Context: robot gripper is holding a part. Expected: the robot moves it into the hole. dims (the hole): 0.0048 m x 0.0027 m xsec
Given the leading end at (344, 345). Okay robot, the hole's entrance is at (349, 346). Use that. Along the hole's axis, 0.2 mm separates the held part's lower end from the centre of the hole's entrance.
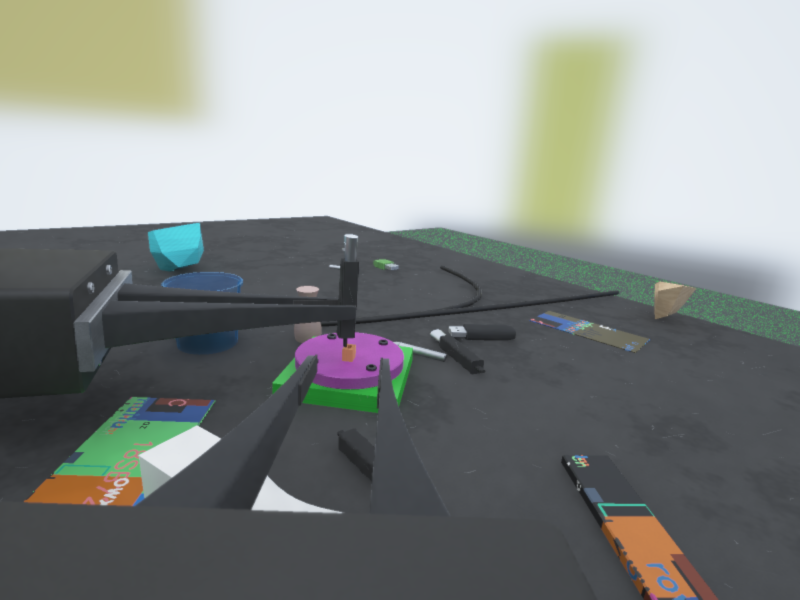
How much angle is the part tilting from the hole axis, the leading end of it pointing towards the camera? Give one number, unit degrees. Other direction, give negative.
1

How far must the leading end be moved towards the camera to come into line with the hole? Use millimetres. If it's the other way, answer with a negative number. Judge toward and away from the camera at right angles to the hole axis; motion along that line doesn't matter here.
0.6

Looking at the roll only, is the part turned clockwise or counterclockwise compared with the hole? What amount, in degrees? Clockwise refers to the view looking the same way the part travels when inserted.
Hard to tell from this view: probably between 16° clockwise and 50° counterclockwise. A closer look or another angle would help.

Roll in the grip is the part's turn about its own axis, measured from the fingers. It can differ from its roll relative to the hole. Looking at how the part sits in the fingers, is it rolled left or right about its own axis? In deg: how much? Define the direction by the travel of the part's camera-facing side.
Hard to tell from this view: somewhere between 56° left and 9° right. I'd look again from closer, or from another side.

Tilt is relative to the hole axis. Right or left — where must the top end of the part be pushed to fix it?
It must be pushed to the left.

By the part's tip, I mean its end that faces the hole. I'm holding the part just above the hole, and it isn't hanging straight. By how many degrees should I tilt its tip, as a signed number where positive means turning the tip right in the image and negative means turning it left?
2°

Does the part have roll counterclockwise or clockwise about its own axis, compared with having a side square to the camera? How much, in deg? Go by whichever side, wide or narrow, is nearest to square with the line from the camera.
Hard to tell from this view: probably between 41° clockwise and 24° counterclockwise. I'd look again from closer, or from another side.

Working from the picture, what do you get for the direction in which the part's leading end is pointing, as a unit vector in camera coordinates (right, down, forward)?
[-0.09, 0.95, 0.29]

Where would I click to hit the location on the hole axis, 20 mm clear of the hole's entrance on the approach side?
(350, 315)

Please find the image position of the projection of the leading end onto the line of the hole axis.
(349, 346)

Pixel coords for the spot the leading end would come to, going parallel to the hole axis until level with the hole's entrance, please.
(344, 346)

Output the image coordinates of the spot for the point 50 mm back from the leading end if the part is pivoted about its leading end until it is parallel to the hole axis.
(346, 265)
